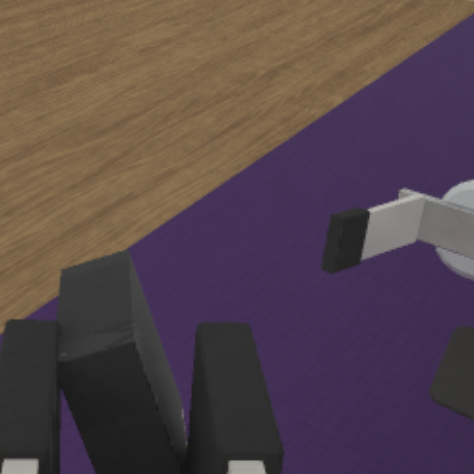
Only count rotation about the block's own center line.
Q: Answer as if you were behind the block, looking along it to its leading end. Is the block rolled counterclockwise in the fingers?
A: Yes
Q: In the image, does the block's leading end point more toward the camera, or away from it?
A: Away
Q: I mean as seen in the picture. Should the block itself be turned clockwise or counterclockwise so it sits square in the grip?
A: Clockwise
